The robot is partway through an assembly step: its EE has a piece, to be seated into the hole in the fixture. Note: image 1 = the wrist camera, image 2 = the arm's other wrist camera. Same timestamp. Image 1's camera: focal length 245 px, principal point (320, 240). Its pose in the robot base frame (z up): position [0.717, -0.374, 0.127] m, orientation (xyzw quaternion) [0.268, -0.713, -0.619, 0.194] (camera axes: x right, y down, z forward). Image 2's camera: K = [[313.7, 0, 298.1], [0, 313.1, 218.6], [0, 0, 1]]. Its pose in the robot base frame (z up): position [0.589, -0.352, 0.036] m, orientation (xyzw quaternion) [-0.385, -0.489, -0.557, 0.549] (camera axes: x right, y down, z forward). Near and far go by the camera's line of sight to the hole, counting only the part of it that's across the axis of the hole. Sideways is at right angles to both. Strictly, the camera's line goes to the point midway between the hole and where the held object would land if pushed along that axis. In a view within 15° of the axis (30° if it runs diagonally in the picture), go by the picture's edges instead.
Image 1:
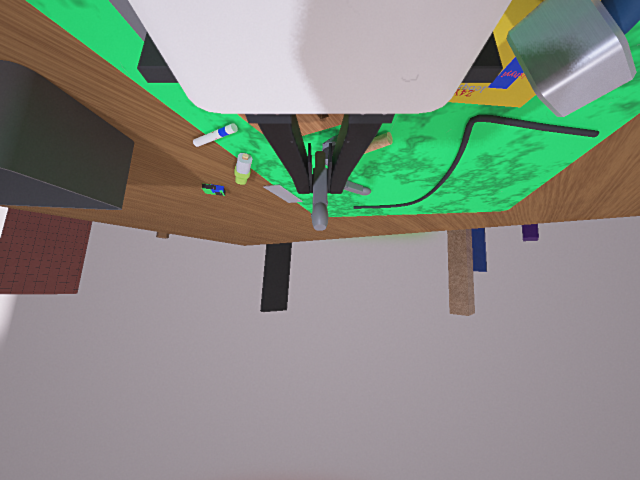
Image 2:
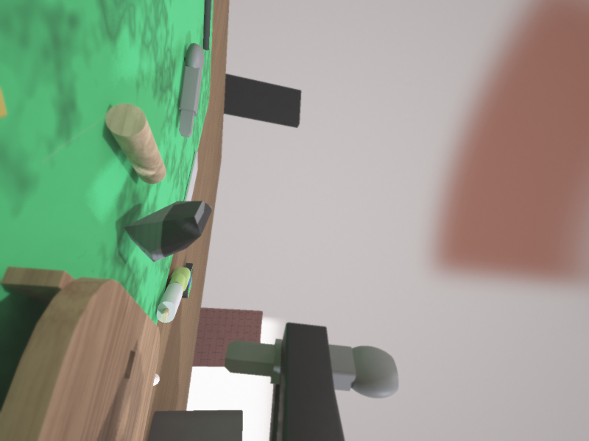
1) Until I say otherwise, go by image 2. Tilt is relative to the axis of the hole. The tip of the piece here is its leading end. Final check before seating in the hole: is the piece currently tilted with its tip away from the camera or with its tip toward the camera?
It is tilted with its tip 7° away from the camera.

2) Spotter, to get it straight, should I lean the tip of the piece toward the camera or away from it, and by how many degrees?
Toward the camera, 7°

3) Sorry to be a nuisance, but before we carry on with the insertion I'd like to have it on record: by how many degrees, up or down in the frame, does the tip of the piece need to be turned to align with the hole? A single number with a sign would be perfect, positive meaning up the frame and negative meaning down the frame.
-4°

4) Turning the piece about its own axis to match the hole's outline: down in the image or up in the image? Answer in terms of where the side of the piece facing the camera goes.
down

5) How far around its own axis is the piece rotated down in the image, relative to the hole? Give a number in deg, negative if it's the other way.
-32

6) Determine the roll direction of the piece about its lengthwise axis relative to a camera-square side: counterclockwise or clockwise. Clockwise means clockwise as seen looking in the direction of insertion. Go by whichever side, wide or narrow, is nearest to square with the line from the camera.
clockwise

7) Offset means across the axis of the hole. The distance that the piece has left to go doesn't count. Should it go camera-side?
Yes.

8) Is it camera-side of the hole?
No.

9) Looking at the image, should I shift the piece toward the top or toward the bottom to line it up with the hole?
Shift it toward the bottom of the image.

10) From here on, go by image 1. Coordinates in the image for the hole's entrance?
(322, 114)

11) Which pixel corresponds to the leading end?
(320, 153)

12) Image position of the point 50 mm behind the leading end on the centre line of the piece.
(320, 221)

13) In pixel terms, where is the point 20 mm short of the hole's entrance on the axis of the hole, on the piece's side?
(321, 141)

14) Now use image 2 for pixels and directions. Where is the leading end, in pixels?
(226, 355)

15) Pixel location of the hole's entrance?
(130, 364)

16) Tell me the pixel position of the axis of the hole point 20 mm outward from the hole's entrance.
(203, 365)

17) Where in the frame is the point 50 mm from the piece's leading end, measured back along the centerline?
(380, 371)

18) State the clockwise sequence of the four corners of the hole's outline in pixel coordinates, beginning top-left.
(130, 349), (135, 351), (129, 378), (124, 378)

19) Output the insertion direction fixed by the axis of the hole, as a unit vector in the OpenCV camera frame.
[-0.97, -0.12, -0.22]

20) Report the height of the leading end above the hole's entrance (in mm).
26.5 mm

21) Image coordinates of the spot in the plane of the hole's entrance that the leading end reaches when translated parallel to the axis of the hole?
(134, 353)

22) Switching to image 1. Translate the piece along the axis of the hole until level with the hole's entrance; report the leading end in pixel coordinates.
(322, 118)

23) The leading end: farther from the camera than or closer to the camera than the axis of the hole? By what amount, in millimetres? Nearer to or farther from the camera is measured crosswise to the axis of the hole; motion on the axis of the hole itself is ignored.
farther, 3.6 mm

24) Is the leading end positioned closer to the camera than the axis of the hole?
no
